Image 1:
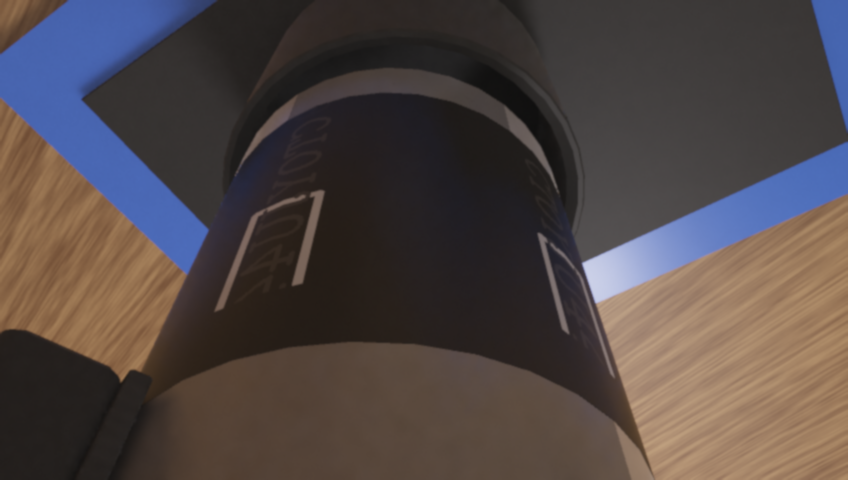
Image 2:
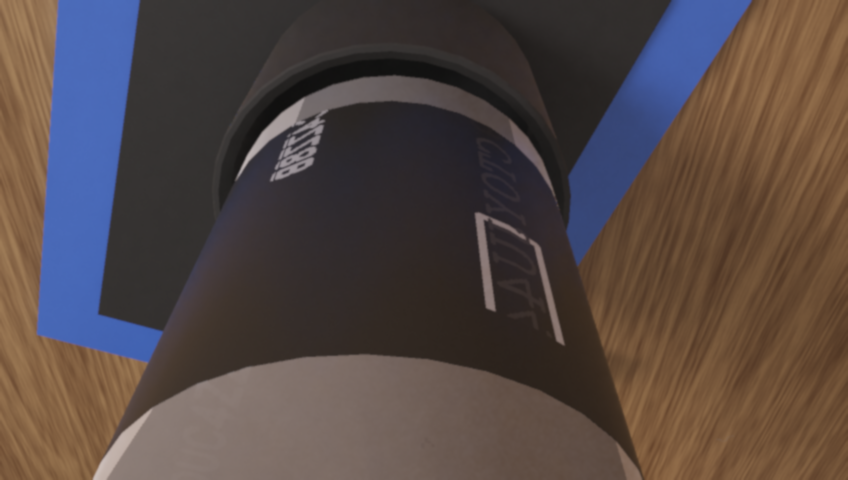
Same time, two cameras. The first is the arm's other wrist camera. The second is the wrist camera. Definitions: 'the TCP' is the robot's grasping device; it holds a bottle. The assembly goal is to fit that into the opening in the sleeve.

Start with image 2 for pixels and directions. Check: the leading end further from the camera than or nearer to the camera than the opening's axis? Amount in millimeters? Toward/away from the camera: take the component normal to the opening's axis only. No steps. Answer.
1 mm nearer

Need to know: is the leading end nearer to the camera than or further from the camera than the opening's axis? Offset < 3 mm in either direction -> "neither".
neither

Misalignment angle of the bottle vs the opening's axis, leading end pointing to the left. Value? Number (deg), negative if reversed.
0
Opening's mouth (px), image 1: (404, 209)
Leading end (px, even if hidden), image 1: (397, 216)
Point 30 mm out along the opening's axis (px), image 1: (399, 304)
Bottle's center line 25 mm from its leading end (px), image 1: (392, 296)
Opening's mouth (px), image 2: (392, 219)
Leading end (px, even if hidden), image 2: (396, 222)
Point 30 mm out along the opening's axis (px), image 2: (385, 316)
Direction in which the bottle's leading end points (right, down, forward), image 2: [0.00, -0.57, 0.82]
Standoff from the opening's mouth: 3 mm
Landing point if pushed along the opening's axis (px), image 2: (396, 215)
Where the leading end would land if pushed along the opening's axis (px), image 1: (397, 210)
